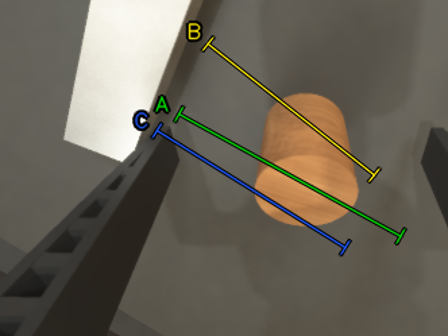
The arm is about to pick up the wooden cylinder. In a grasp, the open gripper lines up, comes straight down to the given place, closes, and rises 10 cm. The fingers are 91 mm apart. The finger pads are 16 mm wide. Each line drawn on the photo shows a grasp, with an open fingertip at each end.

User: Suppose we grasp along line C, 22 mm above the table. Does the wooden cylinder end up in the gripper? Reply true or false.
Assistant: false
